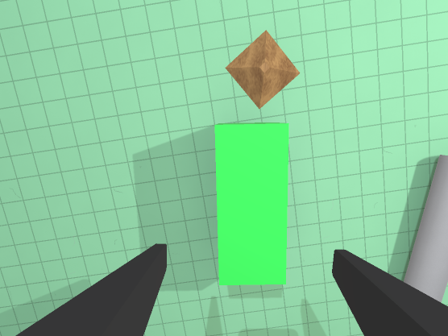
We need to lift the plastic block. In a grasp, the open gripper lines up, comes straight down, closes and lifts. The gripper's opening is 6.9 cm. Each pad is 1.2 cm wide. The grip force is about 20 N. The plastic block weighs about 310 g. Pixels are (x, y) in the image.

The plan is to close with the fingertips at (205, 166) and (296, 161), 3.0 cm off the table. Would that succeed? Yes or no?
Yes
